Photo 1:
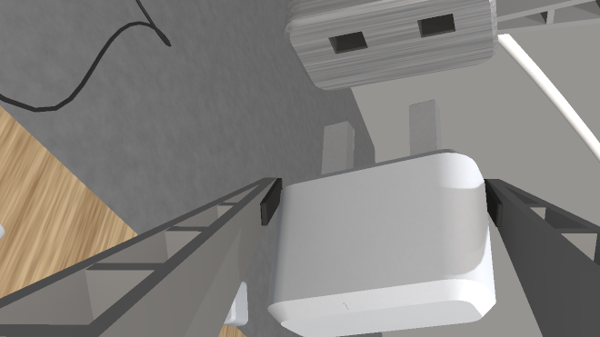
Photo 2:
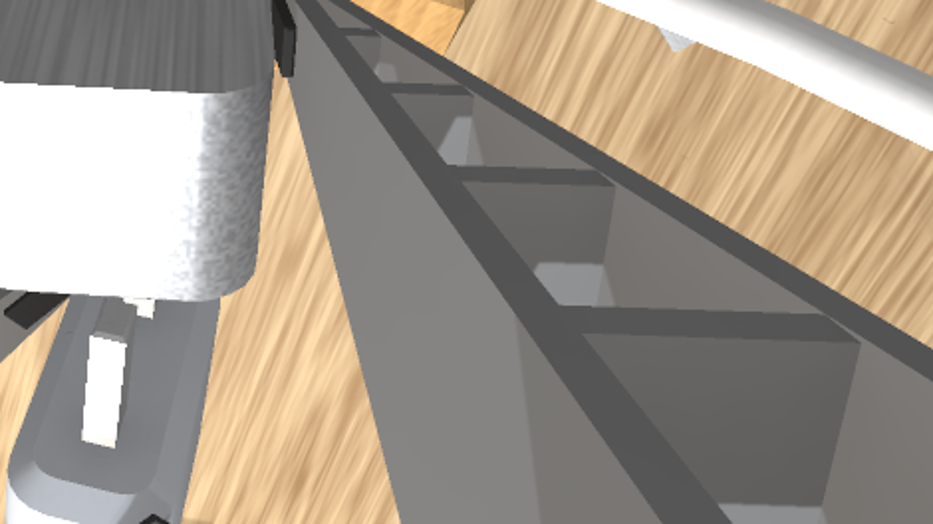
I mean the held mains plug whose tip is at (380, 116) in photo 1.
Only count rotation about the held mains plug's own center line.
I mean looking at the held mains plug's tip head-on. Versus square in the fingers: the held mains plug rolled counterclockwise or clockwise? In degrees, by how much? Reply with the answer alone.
22 deg clockwise
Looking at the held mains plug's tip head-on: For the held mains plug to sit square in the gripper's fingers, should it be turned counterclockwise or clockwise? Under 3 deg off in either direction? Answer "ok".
counterclockwise
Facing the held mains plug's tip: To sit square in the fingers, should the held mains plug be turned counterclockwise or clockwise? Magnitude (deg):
22 deg counterclockwise
